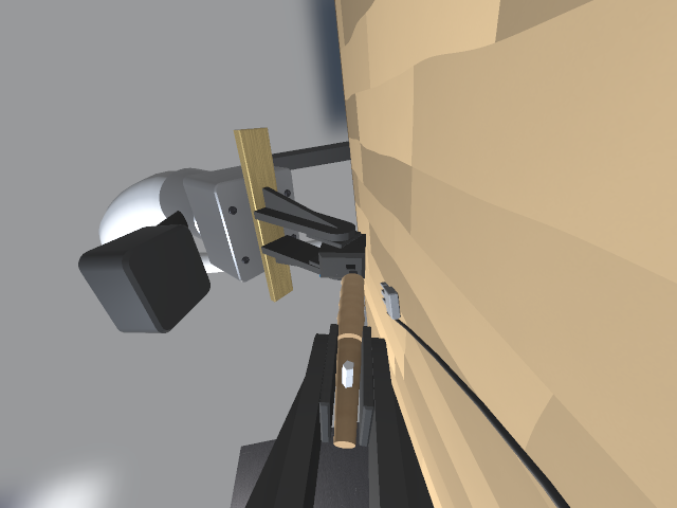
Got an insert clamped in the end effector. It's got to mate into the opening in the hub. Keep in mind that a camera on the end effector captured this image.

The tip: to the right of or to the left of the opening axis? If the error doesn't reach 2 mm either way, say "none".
none

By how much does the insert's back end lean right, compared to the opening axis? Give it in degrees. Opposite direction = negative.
1

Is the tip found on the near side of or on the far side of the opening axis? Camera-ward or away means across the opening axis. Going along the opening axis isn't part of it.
Near side

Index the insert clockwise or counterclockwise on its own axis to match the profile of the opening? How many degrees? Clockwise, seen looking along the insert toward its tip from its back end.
Hard to tell from this view: probably between 28° clockwise and 8° counterclockwise. I'd look again from closer, or from another side.

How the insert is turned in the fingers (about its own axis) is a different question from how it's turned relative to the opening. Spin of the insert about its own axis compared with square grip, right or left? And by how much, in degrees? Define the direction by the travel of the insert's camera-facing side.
Can't tell exactly from this view: somewhere between 14° left and 22° right. I'd look again from closer, or from another side.
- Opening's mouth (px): (350,266)
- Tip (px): (353,271)
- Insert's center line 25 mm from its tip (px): (351,308)
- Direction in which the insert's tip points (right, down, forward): [0.09, -0.53, 0.85]
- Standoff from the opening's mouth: 6 mm
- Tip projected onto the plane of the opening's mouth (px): (353,265)
